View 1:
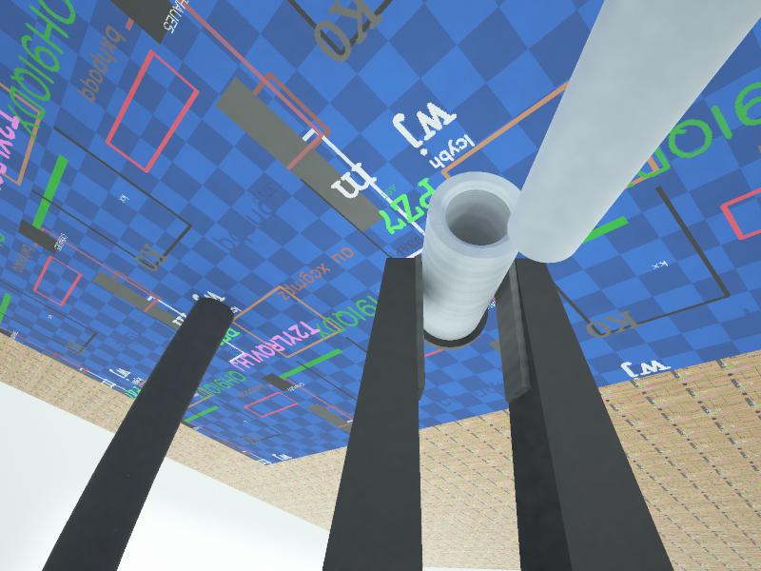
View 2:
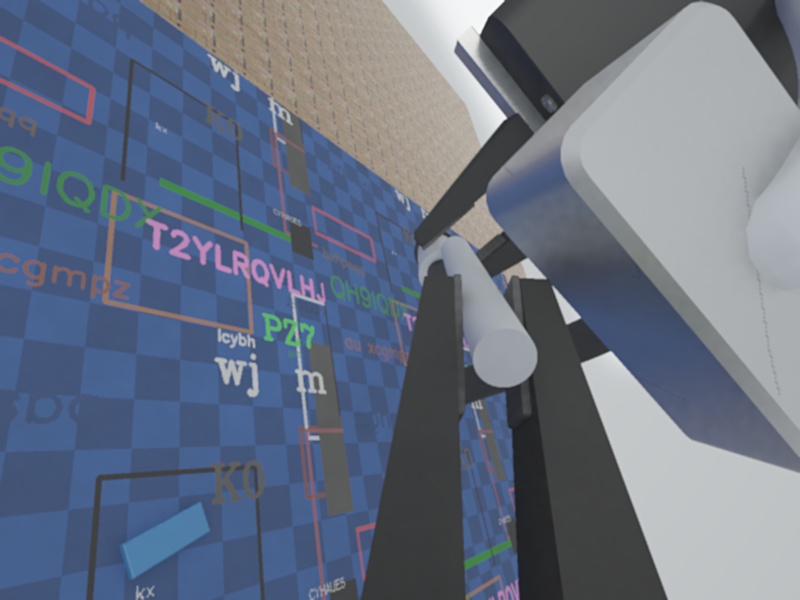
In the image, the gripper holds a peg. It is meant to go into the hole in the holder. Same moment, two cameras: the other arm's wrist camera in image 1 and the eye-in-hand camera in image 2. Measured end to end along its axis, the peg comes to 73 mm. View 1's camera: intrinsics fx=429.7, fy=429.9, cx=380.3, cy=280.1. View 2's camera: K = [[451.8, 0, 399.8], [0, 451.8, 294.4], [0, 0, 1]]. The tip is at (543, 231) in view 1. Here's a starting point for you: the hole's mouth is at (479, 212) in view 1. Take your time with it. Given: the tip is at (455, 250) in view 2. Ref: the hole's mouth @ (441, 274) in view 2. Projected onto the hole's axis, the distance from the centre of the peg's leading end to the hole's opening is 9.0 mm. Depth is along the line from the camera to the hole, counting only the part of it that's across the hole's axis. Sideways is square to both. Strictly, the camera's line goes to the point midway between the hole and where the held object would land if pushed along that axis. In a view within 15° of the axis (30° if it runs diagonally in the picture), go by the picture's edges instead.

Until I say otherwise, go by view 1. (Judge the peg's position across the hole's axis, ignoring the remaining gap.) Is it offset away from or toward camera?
Toward
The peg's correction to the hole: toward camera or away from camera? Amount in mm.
Away from camera, 5.4 mm.
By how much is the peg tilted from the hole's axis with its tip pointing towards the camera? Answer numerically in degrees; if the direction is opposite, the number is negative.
0
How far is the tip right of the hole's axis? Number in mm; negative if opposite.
7.9
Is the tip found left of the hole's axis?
No
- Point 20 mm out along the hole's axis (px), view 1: (517, 96)
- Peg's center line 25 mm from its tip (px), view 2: (464, 270)
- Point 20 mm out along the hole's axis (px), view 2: (446, 291)
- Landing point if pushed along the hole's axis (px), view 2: (452, 244)
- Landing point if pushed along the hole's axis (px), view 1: (521, 267)
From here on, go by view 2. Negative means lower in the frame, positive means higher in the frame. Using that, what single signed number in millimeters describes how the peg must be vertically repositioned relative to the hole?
-9.1 mm
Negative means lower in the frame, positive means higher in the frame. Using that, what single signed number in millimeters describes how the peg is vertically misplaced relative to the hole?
+9.1 mm
